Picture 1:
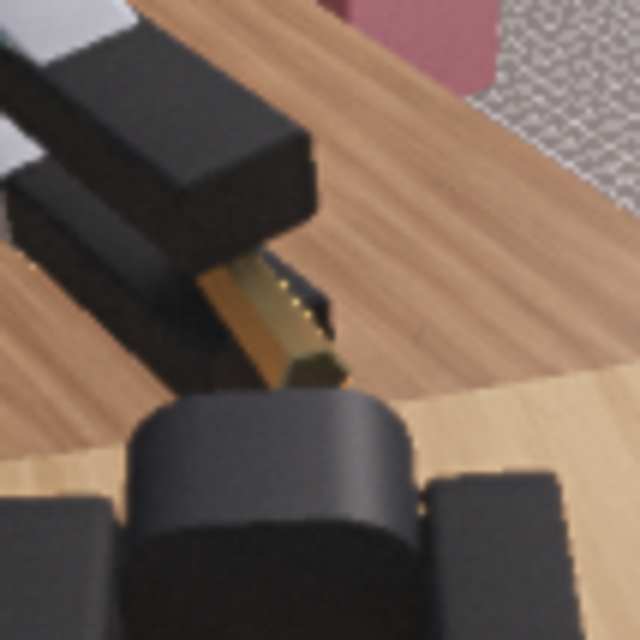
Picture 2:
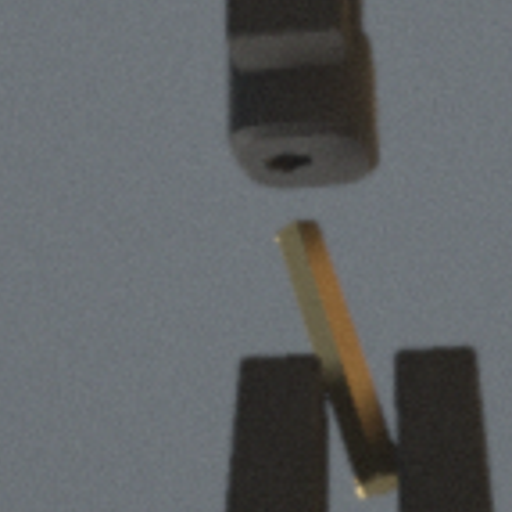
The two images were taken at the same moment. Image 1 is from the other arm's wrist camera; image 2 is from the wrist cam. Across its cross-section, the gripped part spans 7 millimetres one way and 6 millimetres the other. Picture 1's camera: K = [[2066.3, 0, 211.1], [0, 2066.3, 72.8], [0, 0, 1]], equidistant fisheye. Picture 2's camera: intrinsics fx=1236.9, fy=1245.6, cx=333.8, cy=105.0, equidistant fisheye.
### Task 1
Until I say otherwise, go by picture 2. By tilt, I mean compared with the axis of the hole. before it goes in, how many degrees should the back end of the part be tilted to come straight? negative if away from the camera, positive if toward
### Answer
-19°

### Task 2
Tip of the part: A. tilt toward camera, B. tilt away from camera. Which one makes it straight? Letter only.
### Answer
A

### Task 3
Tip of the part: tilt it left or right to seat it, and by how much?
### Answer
Right by 14°

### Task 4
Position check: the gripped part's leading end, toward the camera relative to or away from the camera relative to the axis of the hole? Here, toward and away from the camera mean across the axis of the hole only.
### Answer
away
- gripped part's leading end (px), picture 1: (315, 383)
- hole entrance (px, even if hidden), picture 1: (263, 452)
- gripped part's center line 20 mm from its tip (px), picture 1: (253, 301)
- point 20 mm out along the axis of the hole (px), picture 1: (262, 299)
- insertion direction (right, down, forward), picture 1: [-0.02, 0.53, -0.85]
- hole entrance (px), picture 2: (290, 163)
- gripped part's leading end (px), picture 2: (297, 231)
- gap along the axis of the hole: 8.6 mm
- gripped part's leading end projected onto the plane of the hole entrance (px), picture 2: (296, 174)
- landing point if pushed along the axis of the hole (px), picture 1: (317, 452)

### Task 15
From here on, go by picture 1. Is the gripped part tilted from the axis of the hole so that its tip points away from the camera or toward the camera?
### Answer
toward

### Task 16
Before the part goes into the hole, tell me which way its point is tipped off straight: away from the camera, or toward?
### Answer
Toward
